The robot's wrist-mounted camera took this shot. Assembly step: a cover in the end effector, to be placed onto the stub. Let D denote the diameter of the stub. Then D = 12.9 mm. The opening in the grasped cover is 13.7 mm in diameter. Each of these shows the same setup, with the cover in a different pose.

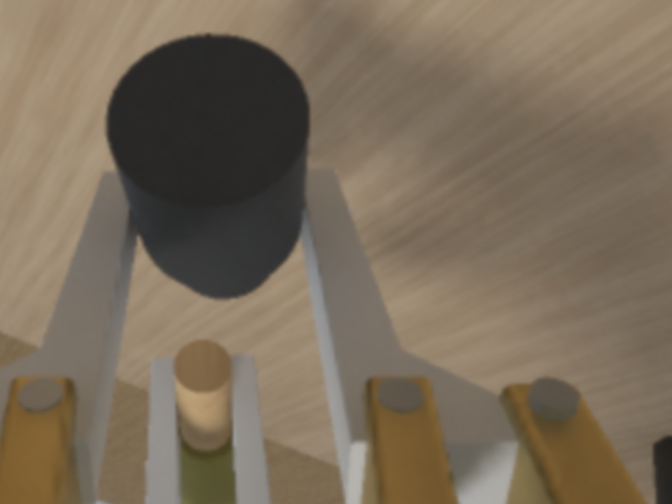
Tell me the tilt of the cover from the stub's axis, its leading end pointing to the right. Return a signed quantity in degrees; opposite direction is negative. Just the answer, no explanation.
+3

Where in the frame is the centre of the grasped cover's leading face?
[223, 247]

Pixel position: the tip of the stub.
[202, 365]

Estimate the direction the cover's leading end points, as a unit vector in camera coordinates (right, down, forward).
[0.09, 0.48, 0.87]

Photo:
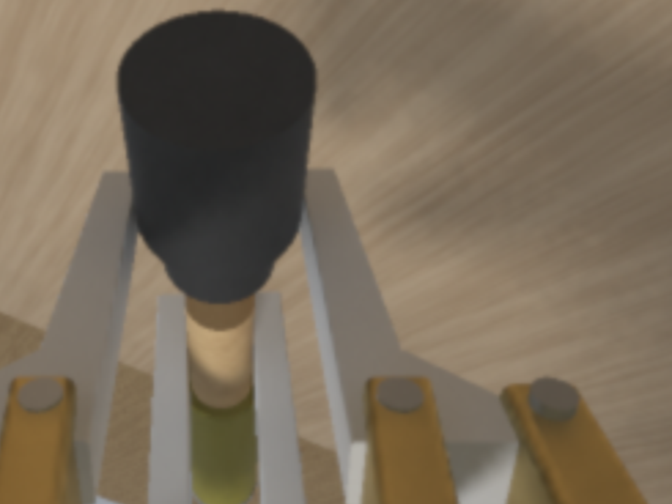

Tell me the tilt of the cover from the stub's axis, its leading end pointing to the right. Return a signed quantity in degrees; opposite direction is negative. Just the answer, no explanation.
0

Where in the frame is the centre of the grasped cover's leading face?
[219, 256]

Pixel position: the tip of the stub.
[219, 299]

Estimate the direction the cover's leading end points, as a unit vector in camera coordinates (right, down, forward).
[0.04, 0.64, 0.77]

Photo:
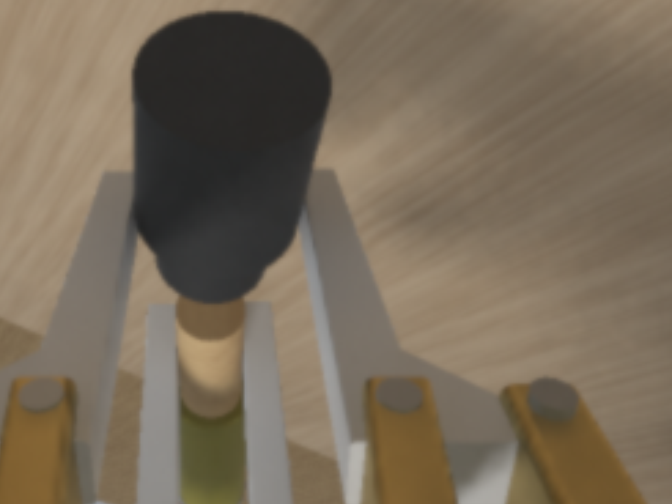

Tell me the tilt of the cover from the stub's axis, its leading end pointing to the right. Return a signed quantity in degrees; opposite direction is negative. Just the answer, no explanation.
-4

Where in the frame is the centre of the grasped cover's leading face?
[210, 255]

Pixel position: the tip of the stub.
[210, 309]

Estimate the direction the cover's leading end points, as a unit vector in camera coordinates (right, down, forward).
[-0.04, 0.64, 0.77]

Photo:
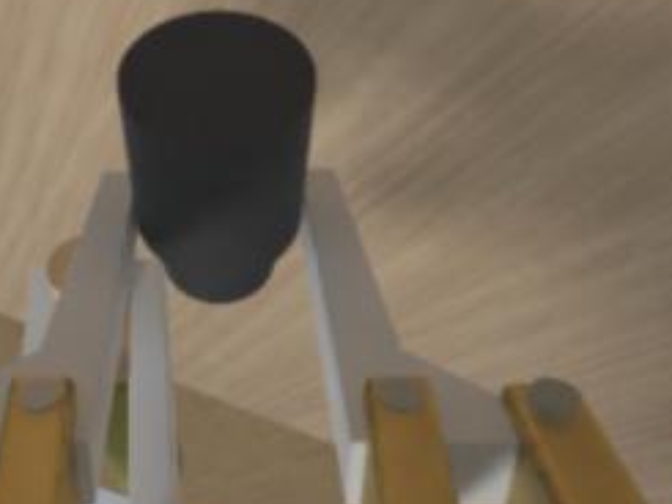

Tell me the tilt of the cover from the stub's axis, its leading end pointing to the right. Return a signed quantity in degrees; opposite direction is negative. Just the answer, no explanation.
-2

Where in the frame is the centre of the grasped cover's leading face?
[219, 256]

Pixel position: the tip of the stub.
[84, 265]

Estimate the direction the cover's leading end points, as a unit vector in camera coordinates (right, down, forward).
[0.04, 0.64, 0.77]

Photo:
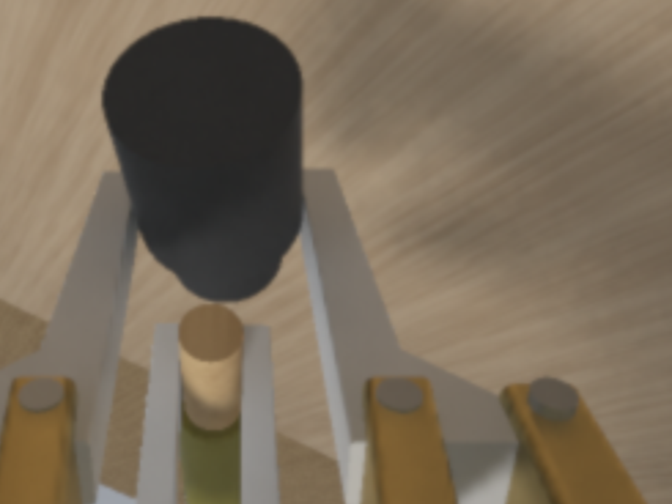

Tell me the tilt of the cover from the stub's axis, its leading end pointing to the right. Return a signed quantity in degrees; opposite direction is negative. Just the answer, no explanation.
+5

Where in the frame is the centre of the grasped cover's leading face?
[226, 253]

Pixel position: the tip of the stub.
[210, 332]

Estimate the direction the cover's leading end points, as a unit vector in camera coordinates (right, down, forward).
[0.12, 0.59, 0.80]

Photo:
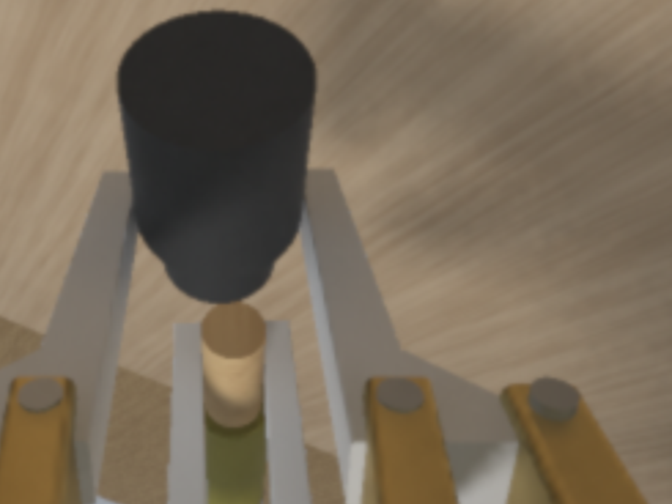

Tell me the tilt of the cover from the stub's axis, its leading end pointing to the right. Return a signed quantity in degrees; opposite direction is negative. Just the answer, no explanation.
0

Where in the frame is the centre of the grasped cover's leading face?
[219, 256]

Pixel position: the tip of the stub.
[233, 329]

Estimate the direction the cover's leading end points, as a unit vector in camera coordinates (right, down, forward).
[0.04, 0.64, 0.77]

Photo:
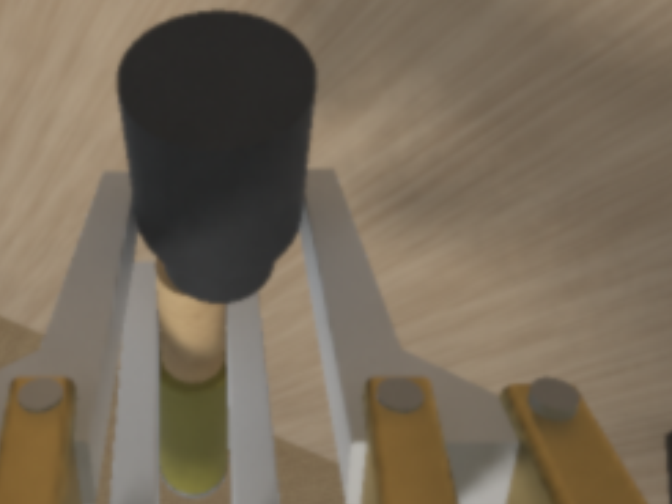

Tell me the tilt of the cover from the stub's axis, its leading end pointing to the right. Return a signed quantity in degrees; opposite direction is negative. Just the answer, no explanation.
+2

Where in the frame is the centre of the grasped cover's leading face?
[219, 256]

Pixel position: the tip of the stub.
[192, 264]

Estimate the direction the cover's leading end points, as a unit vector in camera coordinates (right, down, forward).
[0.04, 0.64, 0.77]

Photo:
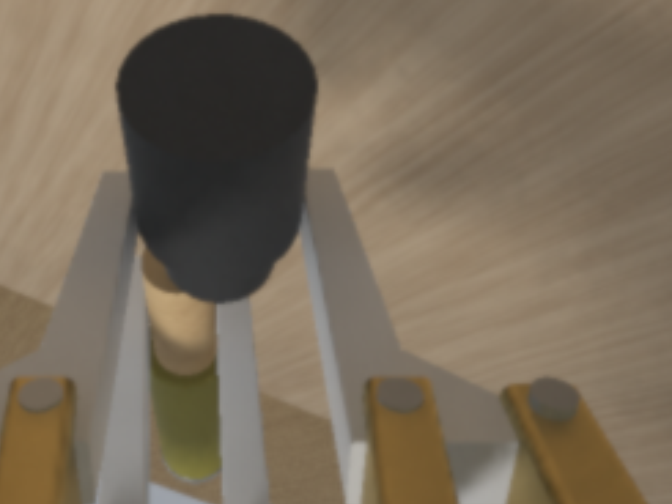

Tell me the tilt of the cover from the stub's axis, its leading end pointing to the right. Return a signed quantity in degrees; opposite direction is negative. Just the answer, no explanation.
0

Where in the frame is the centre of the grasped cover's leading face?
[219, 254]

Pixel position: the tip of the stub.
[178, 260]

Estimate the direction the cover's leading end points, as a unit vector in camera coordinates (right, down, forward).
[0.04, 0.61, 0.79]
